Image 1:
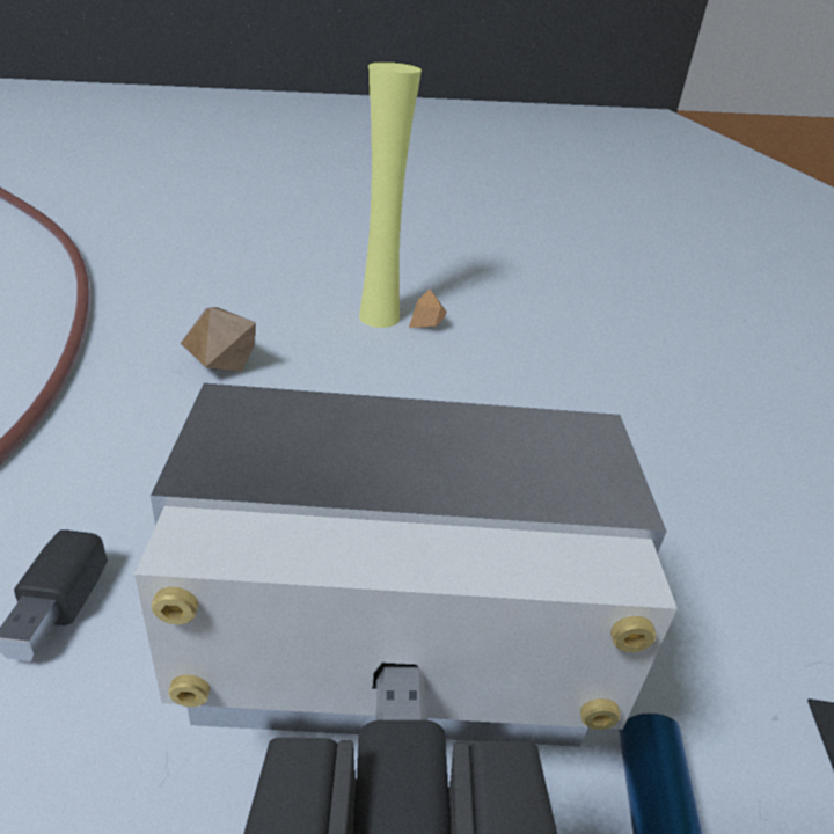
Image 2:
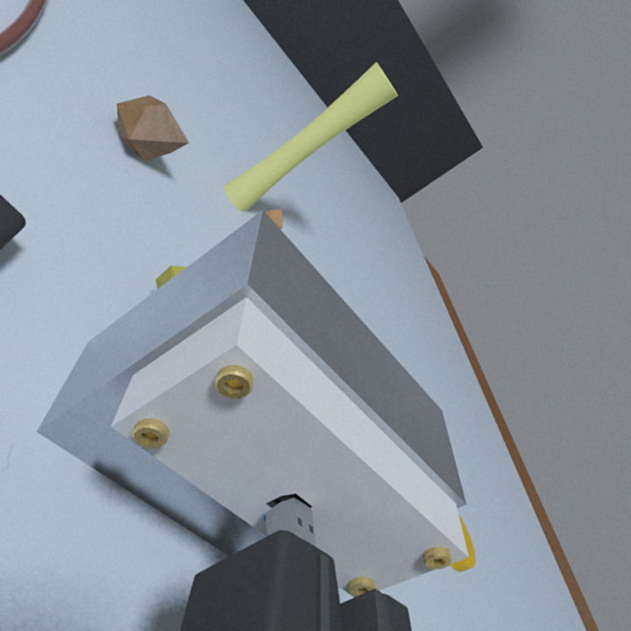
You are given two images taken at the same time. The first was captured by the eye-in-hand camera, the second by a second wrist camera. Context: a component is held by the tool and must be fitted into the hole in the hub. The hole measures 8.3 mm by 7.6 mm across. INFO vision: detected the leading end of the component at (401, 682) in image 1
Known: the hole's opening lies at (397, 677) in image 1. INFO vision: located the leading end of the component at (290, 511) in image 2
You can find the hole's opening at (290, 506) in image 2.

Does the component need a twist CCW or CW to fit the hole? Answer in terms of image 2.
It needs a 4° twist CW.
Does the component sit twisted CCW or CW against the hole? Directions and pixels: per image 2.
It sits twisted 4° CCW.
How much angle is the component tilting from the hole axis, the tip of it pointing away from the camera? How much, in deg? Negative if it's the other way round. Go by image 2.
4
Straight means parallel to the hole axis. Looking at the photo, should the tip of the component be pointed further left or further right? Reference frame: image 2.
It should be pointed further right.
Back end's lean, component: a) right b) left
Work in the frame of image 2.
a
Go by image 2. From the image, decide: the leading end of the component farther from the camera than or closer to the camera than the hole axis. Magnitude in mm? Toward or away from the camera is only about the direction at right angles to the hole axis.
0.8 mm farther
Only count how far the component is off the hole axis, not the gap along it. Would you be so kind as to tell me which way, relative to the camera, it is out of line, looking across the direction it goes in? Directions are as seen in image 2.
Away from the camera
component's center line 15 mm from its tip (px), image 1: (401, 764)
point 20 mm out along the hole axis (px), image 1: (393, 799)
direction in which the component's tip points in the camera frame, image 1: [-0.02, -0.48, 0.88]
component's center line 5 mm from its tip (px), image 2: (292, 531)
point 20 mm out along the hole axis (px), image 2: (286, 599)
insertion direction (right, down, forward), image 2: [0.01, -0.58, 0.82]
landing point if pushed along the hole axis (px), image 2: (291, 508)
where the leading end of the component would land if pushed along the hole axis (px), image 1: (401, 678)
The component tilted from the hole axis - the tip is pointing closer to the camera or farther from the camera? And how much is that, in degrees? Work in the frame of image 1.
7 degrees farther
